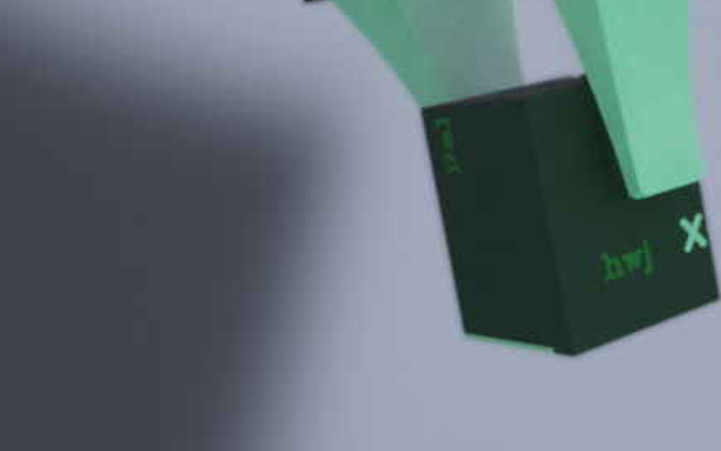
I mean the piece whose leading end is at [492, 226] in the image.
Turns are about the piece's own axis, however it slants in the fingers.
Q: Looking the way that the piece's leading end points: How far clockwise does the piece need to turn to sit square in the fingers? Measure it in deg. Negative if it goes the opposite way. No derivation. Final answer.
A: 11

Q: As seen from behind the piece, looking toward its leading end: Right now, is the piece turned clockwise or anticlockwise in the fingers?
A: anticlockwise
